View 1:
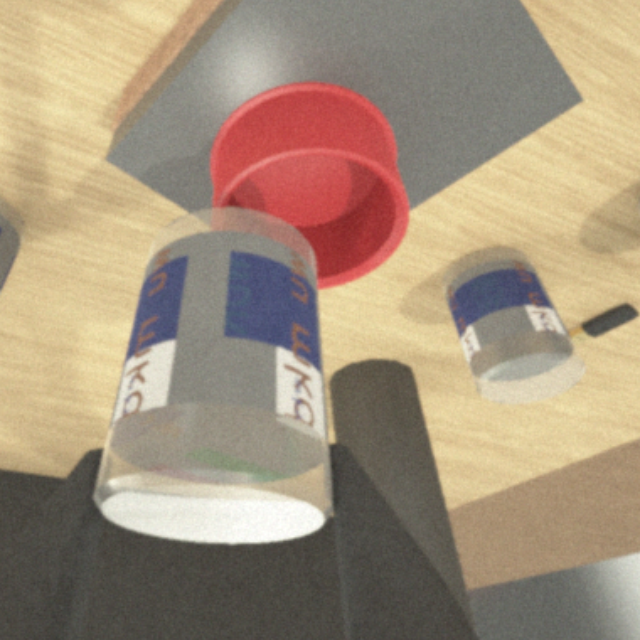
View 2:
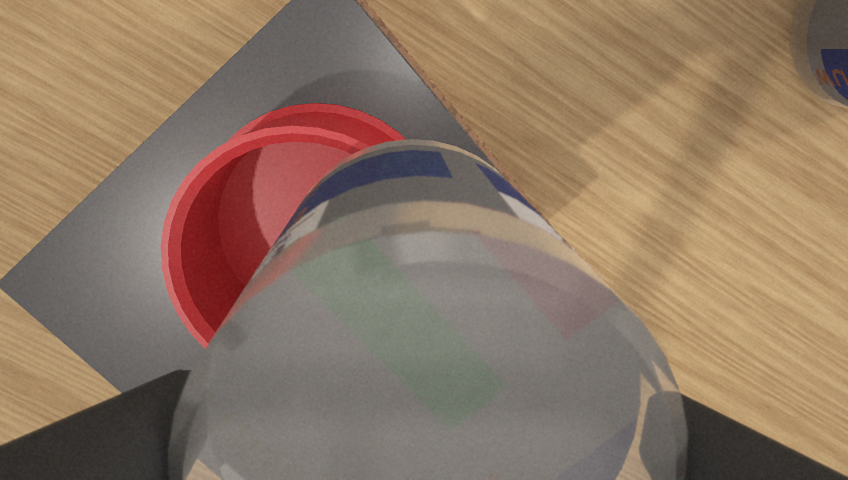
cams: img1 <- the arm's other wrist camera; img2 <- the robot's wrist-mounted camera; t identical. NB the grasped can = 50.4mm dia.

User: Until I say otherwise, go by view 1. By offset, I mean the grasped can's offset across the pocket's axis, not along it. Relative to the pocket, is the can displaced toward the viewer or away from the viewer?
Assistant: Away from the viewer
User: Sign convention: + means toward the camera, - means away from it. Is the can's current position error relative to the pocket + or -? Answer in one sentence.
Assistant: The error is -.
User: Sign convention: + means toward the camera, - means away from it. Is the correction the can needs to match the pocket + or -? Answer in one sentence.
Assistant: The correction is +.
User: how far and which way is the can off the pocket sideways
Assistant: 23.8 mm left
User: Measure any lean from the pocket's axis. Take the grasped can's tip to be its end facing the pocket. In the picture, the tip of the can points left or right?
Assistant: right
